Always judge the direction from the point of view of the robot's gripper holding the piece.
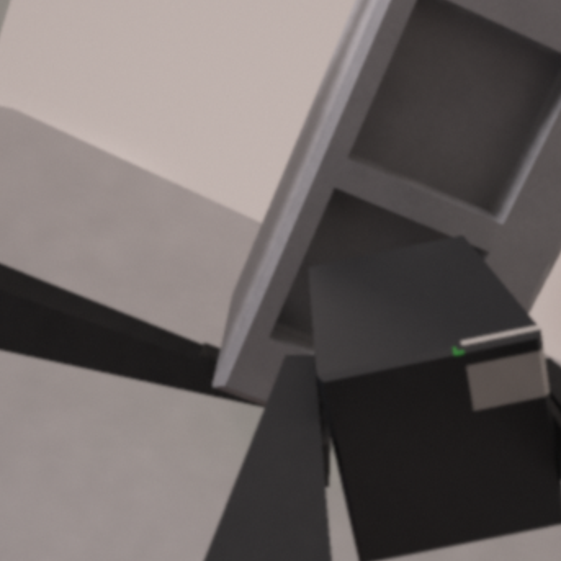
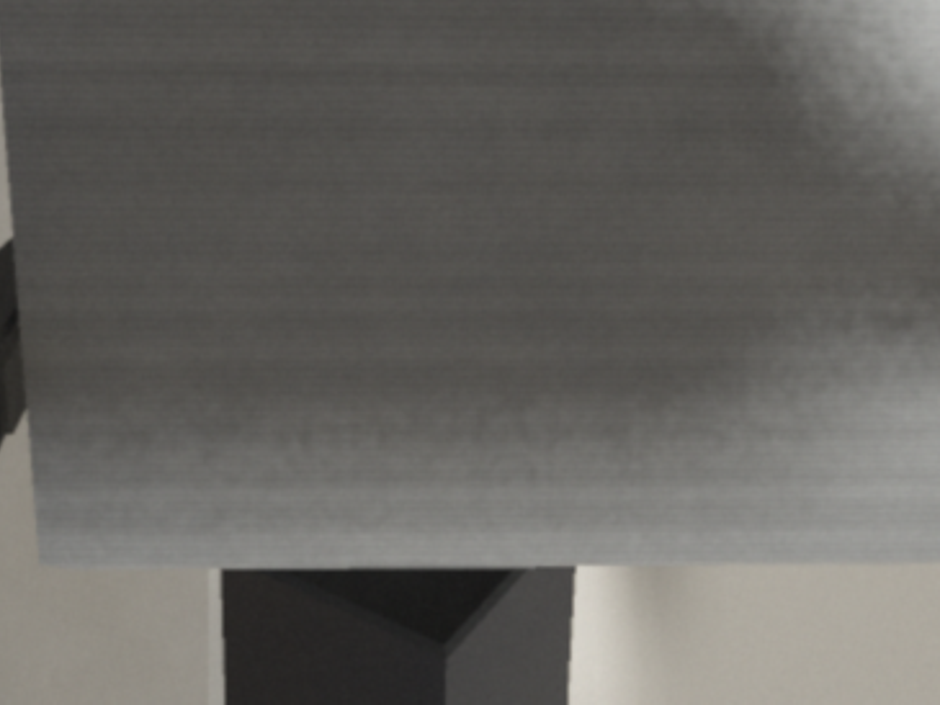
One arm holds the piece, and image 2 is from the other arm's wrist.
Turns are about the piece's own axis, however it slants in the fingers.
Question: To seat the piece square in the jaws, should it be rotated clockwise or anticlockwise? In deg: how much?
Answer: 13° clockwise
